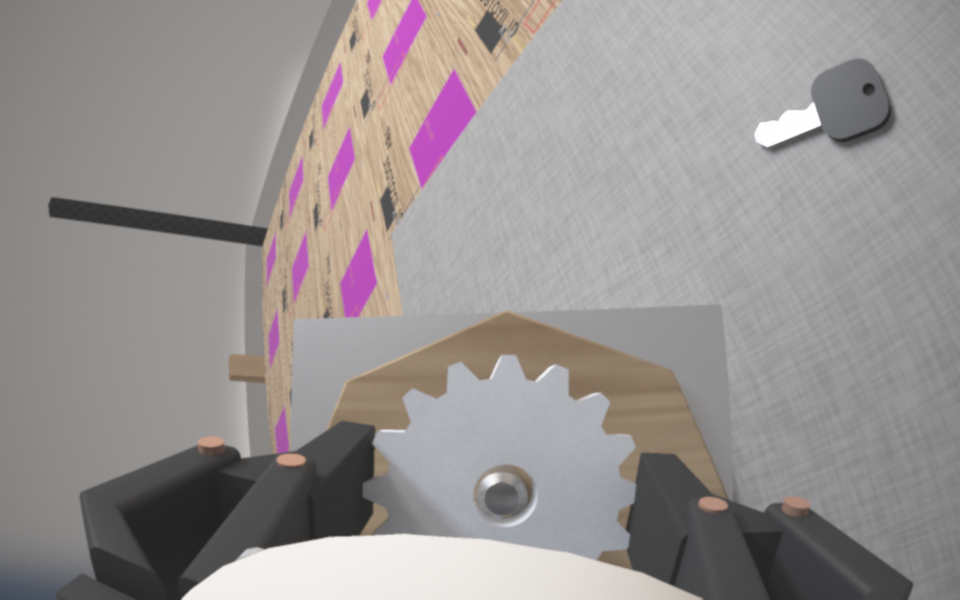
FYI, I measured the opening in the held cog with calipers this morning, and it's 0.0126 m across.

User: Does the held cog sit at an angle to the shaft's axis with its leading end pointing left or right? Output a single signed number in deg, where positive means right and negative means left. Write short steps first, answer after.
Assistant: Leading end at [502, 490]
10 mm back along its center line: [506, 498]
If it were straight, that would be at [501, 497]
The difference has a component of 5.7 px right
At about 5.27 px/mm, that's 5.7 / 5.27 = 1.1 mm
Its tail end leans asin(1.1 / 10) = 6° that way, so its leading end points left
Answer: -6
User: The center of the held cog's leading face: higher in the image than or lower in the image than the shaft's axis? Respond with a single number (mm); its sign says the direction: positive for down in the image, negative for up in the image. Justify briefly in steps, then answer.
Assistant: Leading end at [502, 490], shaft at [501, 498]
Gap along the axis ≈ 8.1 mm
Pushed straight on, it lands at [503, 485]
Its miss has a component of 13.2 px up in the image
Scale that way ≈ 4.33 px/mm
Offset = 13.2 / 4.33 = 3.0 mm
Answer: -3.0
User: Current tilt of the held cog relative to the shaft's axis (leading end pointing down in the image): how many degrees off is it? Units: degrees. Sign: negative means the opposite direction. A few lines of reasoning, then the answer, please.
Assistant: Leading end at [502, 490]
10 mm back along its center line: [506, 498]
If it were straight, that would be at [501, 497]
The difference has a component of 0.7 px down in the image
At about 5.09 px/mm, that's 0.7 / 5.09 = 0.1 mm
Its tail end leans asin(0.1 / 10) = 1° that way, so its leading end points up in the image
Answer: -1
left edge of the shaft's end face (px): [484, 498]
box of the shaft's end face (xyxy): [484, 482, 518, 515]
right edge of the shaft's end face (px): [518, 498]
